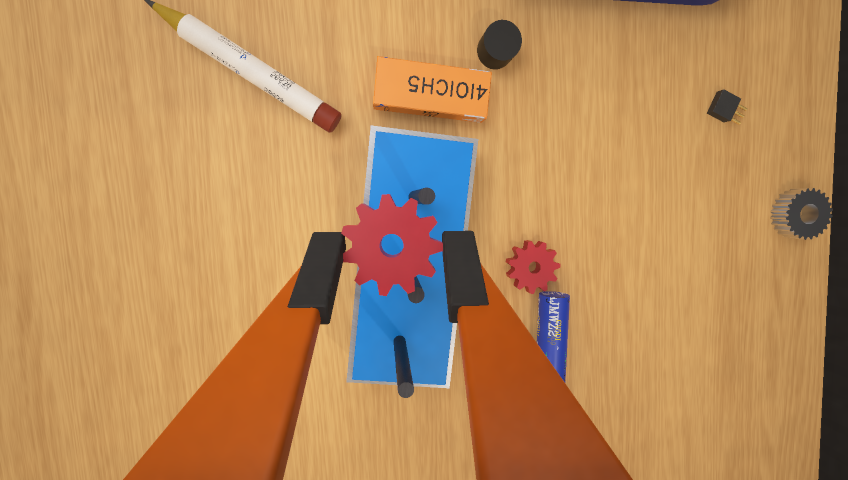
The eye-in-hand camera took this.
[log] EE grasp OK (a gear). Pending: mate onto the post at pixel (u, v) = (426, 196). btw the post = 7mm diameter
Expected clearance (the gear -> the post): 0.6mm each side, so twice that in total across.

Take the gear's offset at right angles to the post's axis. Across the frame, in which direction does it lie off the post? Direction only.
left
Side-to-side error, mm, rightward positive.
-14.5 mm
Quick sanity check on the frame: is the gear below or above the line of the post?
Below
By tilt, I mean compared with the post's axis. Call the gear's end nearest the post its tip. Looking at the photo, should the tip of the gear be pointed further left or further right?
It should be pointed further left.
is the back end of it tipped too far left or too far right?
left
